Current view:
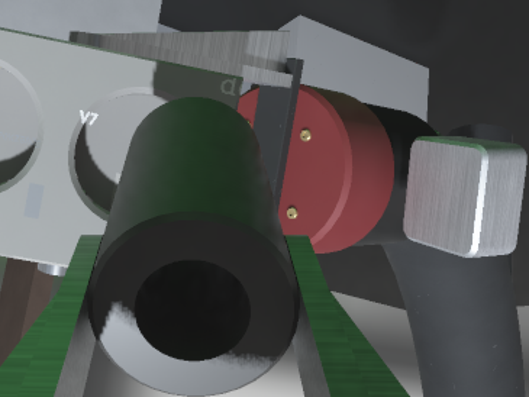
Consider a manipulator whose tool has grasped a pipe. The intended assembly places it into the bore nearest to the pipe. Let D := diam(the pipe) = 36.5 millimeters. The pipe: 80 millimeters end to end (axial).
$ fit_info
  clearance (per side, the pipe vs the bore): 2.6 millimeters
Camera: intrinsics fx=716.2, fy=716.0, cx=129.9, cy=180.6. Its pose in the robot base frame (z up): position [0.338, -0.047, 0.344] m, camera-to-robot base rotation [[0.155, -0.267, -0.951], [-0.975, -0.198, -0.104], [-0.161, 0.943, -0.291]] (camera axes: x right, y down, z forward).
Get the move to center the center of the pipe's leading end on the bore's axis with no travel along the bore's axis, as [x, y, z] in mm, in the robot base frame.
[-1.2, 11.1, 3.0]

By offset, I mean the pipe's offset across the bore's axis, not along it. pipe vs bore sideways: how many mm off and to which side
11.6 mm, right

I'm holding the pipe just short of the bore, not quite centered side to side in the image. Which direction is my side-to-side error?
Rightward.

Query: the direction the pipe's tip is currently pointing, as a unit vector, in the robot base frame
[-0.78, -0.11, -0.61]

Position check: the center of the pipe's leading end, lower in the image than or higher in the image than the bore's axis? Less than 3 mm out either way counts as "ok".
ok

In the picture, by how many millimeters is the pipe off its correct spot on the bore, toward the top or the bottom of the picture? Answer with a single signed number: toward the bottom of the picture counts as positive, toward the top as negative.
-0.9 mm

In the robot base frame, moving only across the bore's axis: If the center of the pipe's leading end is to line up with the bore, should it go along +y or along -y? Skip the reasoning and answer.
+y

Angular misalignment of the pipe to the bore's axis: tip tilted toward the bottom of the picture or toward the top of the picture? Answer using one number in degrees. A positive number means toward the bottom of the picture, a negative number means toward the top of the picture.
-15

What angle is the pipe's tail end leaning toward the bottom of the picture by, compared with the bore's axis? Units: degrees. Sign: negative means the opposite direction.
15

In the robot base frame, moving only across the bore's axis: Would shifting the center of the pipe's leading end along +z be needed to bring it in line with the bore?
Yes

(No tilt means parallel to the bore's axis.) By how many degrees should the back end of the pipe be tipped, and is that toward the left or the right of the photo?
10°, toward the right.

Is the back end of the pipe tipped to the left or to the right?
left

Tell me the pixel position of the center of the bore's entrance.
(139, 158)

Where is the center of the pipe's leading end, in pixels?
(193, 161)

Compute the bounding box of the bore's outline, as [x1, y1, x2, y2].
[74, 93, 203, 222]

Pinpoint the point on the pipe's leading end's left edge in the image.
(127, 158)

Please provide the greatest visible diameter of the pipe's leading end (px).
133 px

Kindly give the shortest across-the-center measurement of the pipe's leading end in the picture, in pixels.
125 px

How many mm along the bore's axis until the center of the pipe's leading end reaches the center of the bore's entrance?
Can't tell exactly when looking along the axis: about 17 to 41 mm. A side view would help.

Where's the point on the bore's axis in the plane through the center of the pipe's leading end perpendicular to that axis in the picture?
(151, 165)

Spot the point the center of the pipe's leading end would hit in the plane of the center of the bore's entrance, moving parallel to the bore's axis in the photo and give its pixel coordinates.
(175, 155)
